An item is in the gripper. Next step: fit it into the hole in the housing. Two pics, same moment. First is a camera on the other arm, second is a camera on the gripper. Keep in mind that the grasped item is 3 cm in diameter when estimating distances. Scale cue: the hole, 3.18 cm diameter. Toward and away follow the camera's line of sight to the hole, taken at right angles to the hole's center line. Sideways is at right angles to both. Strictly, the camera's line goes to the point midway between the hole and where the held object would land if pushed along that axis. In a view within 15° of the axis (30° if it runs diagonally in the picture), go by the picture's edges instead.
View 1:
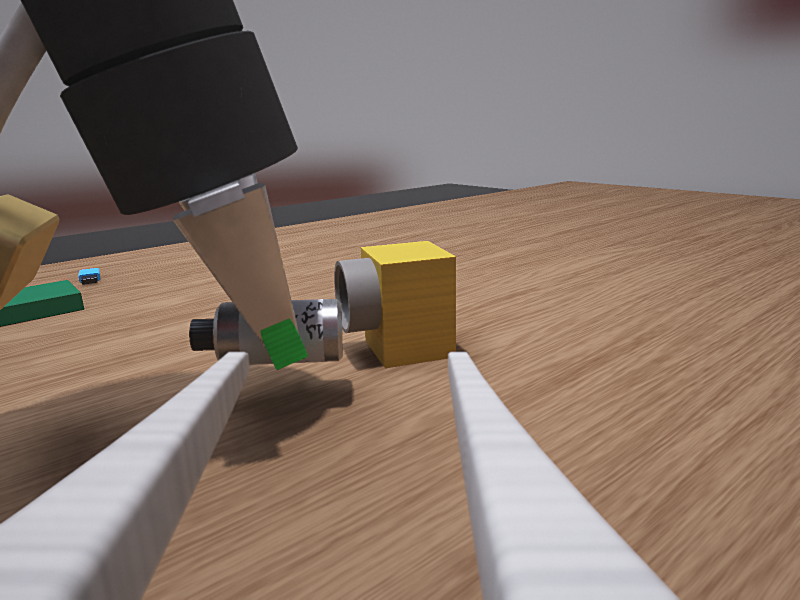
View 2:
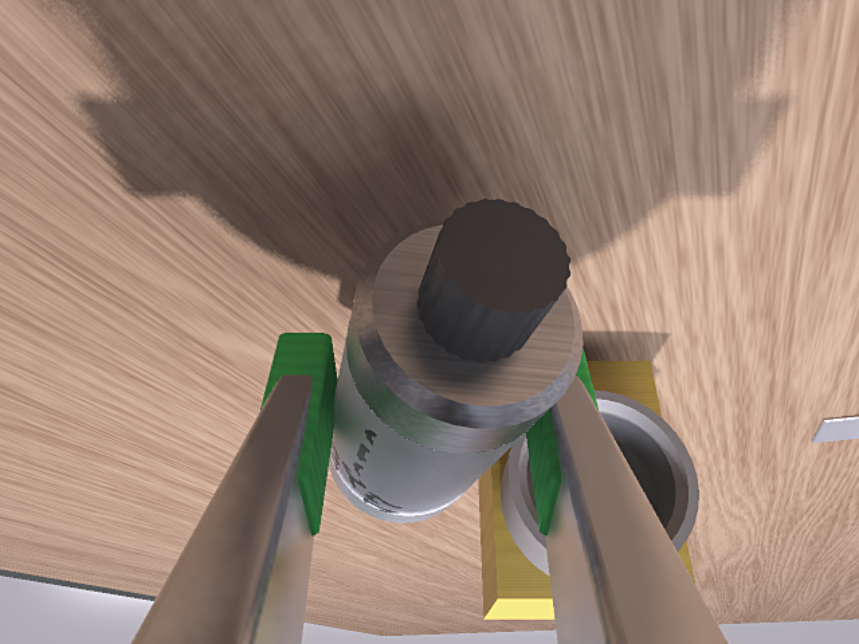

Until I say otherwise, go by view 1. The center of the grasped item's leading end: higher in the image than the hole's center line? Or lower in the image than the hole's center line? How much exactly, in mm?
lower, 16.7 mm

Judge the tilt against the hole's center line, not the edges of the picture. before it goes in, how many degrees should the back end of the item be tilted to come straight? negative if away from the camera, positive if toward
+10.6°

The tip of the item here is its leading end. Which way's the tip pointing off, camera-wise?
Toward the camera.

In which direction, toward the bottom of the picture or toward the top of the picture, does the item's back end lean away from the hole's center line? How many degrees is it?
up, 5.4°

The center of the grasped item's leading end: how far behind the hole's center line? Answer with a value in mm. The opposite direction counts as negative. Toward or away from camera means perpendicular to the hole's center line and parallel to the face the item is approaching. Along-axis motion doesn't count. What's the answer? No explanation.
-39.5
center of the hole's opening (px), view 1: [341, 297]
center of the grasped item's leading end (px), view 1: [342, 329]
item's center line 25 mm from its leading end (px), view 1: [289, 331]
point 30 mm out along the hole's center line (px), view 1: [286, 303]
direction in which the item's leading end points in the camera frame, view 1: [1.00, -0.03, 0.09]
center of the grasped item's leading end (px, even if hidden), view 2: [400, 448]
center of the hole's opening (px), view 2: [602, 476]
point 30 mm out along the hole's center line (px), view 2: [644, 423]
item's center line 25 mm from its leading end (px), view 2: [424, 403]
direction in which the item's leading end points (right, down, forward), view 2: [-0.20, 0.48, 0.86]
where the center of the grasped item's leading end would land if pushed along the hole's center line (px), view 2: [401, 463]
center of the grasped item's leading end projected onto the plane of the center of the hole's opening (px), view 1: [360, 327]

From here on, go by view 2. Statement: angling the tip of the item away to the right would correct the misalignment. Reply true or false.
true

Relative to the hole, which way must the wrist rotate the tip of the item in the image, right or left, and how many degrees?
Right, 11.6 degrees
